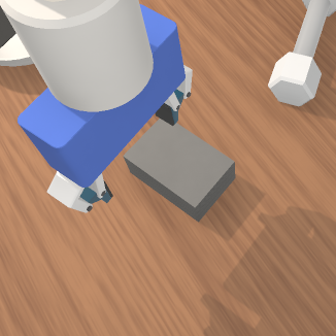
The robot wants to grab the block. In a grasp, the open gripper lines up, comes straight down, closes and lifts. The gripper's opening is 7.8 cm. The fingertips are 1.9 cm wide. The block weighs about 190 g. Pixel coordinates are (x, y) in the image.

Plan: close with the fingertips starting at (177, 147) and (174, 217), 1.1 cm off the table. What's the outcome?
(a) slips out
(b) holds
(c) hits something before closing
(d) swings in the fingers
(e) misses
c
